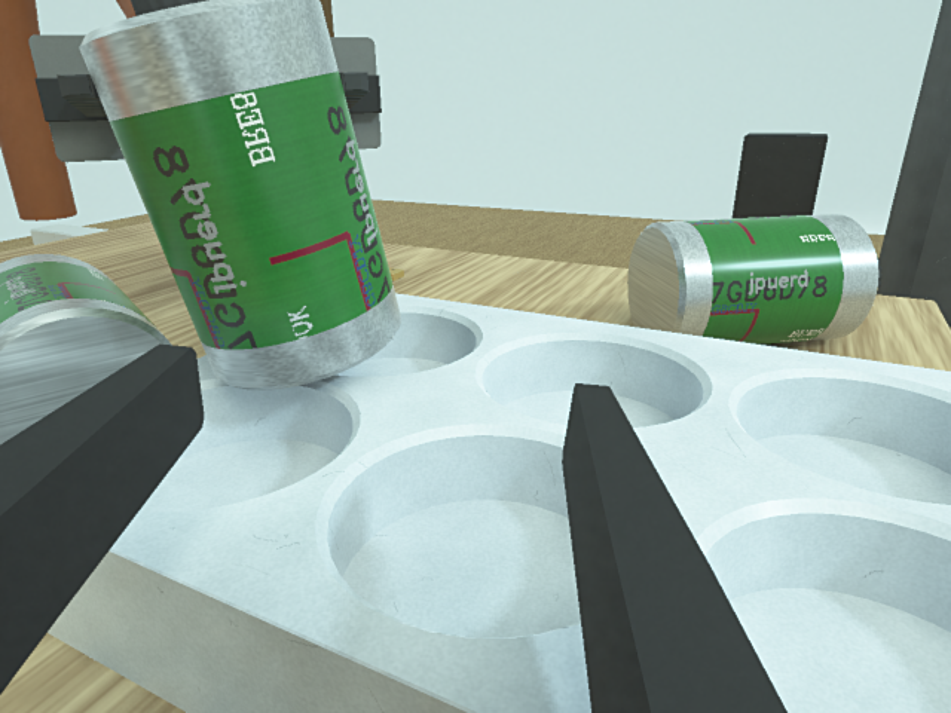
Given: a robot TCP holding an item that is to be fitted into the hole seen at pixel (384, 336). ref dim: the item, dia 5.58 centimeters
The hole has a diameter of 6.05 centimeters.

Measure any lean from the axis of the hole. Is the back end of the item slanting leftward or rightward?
It slants leftward.
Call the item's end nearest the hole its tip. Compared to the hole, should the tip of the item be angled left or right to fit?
Left.
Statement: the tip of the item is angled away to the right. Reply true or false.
true
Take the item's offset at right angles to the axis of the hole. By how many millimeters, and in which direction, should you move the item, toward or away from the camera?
16.0 mm away from the camera
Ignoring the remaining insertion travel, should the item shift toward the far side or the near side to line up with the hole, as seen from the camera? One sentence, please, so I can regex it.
It should shift toward the far side.
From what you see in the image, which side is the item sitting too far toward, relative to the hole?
The left
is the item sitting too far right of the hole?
no
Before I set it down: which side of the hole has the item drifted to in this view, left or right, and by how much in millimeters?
Left, 22.6 millimeters
